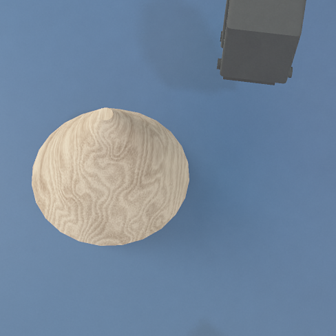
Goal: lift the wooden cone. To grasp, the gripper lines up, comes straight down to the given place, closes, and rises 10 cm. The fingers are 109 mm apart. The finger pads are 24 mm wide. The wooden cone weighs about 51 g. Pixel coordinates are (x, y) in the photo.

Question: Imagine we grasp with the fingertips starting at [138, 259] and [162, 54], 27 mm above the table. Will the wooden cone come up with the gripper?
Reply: No
